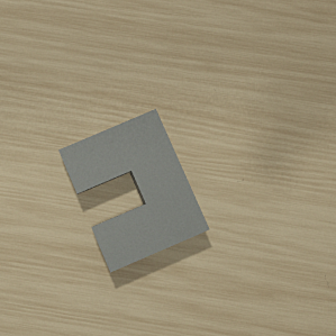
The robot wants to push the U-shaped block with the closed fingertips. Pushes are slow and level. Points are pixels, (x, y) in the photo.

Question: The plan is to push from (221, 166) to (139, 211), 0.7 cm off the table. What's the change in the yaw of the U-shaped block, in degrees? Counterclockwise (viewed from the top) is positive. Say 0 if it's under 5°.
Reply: -30
